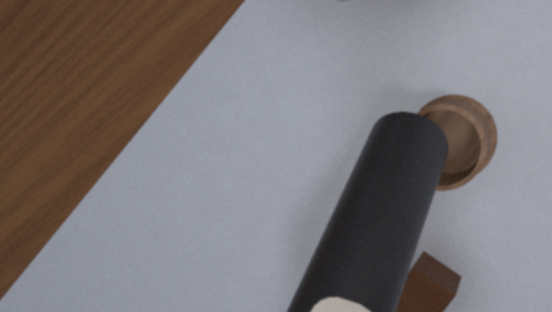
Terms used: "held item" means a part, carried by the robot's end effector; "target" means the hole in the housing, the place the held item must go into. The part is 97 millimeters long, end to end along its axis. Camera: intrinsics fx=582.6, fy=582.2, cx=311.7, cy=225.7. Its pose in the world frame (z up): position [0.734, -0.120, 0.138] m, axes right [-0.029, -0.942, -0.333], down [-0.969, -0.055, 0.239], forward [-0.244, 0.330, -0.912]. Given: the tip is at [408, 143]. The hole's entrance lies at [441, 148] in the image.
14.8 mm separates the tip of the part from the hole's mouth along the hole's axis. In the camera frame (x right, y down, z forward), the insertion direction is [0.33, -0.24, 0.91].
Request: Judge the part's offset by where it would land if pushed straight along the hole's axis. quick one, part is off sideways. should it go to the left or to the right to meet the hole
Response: to the right
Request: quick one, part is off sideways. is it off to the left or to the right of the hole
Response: to the left
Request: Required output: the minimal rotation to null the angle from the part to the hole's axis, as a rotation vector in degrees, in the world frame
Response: [6, 34, 0]
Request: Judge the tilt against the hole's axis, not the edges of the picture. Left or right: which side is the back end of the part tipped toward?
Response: Left
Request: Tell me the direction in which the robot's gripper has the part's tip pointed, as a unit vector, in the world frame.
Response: [0.56, -0.10, -0.82]
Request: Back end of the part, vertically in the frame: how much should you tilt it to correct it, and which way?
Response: 34°, up
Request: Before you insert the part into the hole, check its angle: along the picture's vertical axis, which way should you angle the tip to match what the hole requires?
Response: Down
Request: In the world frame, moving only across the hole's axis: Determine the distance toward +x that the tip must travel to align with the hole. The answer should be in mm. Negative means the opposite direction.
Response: -3
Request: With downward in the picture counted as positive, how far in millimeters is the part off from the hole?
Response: -3 mm
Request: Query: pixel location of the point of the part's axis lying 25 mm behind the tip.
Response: [384, 204]
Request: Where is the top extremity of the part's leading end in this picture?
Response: [403, 111]
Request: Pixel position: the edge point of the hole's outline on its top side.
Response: [443, 109]
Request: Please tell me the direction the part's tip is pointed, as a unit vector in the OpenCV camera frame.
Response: [0.36, -0.73, 0.58]
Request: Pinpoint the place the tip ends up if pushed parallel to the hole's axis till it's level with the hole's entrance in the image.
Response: [417, 138]
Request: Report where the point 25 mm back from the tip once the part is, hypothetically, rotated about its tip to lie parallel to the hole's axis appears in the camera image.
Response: [390, 154]
